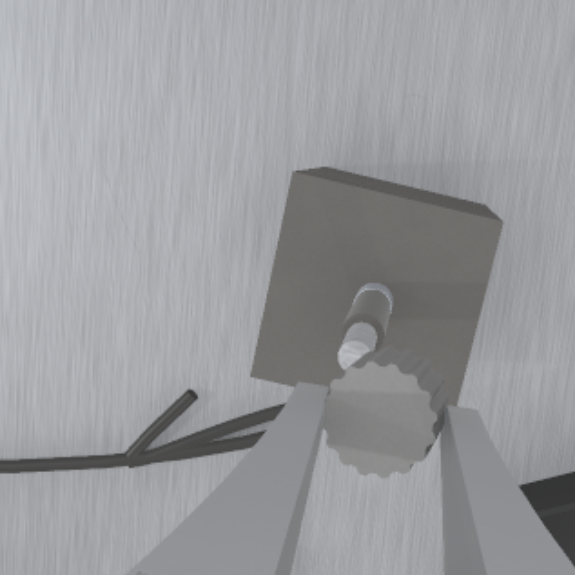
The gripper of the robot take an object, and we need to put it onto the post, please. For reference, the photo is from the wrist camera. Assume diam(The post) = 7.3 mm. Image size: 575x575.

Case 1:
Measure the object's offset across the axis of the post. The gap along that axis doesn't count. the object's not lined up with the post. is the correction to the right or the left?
to the left

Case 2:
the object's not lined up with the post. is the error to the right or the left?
to the right

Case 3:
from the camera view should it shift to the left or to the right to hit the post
to the left

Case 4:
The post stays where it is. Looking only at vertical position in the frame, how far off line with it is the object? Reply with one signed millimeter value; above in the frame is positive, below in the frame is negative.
-1.3 mm

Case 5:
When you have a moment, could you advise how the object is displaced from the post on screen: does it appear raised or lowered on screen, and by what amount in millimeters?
Lowered, 1.3 mm

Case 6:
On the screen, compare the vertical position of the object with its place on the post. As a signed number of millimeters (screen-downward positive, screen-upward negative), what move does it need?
-1.3 mm

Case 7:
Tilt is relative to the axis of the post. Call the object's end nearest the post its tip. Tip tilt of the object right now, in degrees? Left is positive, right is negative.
-10.4°

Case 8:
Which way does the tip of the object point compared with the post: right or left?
Right

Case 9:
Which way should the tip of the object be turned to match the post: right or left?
Left
